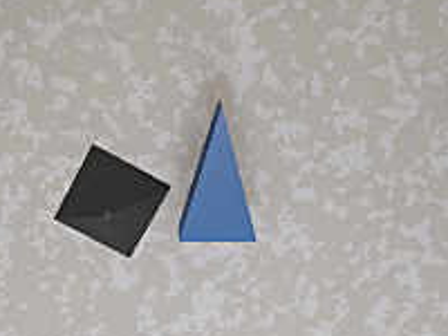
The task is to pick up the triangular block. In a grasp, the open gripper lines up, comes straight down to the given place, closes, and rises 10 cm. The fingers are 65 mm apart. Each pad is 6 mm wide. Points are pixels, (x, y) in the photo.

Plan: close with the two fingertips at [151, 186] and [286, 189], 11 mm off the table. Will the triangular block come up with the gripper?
Yes
